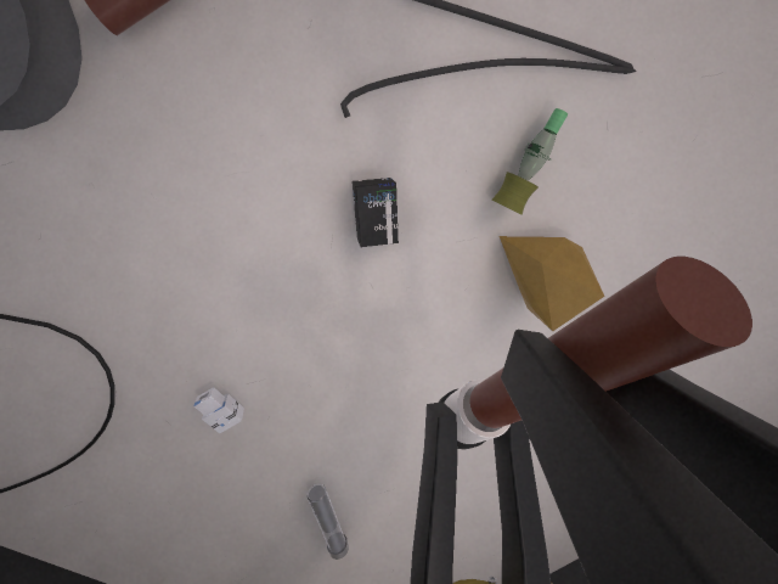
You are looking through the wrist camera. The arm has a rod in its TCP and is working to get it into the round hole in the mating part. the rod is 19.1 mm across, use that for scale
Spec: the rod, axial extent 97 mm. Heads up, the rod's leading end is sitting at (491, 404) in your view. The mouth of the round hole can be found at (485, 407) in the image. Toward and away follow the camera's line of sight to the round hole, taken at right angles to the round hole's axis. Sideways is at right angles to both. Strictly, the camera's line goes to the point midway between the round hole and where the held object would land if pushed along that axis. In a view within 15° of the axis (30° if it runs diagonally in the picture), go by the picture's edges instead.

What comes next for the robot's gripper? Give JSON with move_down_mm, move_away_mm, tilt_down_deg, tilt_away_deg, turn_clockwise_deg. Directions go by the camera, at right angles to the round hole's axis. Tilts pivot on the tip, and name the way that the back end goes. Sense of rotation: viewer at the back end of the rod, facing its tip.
{"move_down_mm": 0.0, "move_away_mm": 0.0, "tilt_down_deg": 0, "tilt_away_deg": 0, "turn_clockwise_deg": 0}
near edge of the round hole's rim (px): (466, 416)
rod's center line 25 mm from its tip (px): (520, 389)
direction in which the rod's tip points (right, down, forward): [-0.16, 0.45, 0.88]
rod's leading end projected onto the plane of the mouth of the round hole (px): (485, 407)
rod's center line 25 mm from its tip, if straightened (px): (520, 389)
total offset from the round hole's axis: 0.0 mm
